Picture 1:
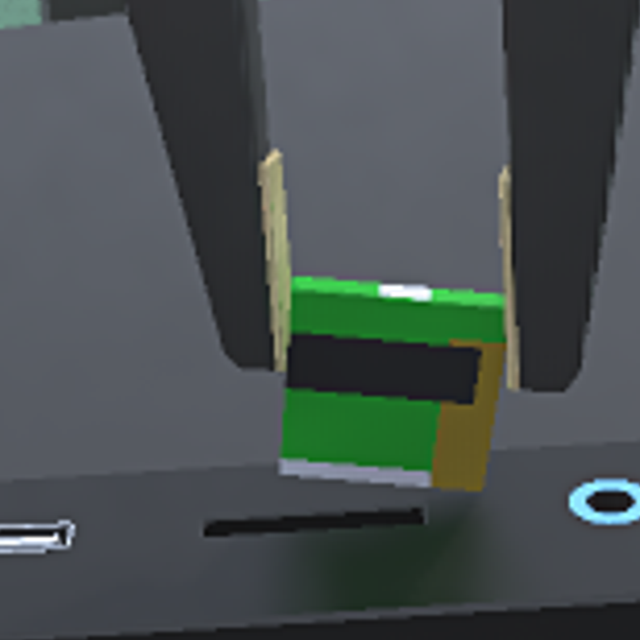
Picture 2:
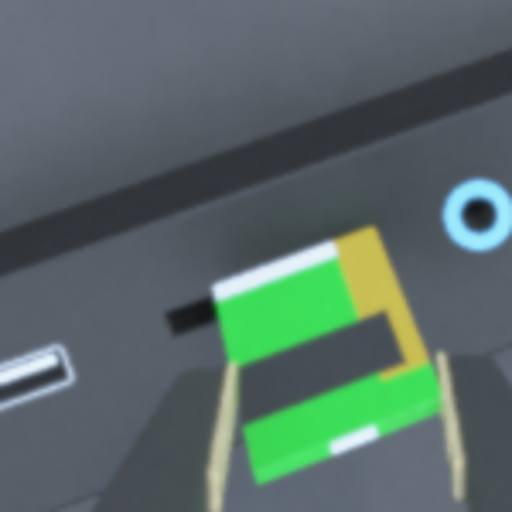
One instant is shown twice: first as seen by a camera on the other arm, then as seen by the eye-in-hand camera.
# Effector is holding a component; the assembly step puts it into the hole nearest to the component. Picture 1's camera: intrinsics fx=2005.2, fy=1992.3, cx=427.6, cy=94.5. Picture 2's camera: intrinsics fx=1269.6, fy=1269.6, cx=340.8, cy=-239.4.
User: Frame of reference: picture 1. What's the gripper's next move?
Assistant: Swing the component's rear end 6 deg left and 22 deg farther from the camera, pivoting on its leading end. Twist it 4 deg counterclockwise, as seen from its rear end. Shift the component 8.4 mm left and 3.5 mm closer to the camera. Then slide it straight in.
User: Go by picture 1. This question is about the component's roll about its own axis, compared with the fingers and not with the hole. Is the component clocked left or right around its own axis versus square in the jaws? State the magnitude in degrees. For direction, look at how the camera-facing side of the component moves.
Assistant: Right, 11 deg
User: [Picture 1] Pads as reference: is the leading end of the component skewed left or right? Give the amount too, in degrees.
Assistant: Left, 13 deg
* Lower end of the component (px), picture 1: [381, 477]
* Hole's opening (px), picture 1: [313, 520]
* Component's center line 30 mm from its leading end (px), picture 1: [401, 304]
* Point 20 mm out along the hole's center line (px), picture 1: [301, 367]
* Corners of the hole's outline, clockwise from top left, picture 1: [205, 519], [422, 505], [423, 521], [202, 535]
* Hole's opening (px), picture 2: [252, 296]
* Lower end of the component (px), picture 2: [295, 260]
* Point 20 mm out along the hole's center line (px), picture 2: [241, 362]
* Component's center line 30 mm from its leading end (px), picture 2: [347, 427]
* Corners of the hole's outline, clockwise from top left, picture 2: [164, 314], [331, 254], [339, 278], [173, 338]
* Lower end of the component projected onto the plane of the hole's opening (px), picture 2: [296, 252]
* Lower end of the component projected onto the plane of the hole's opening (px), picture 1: [383, 499]
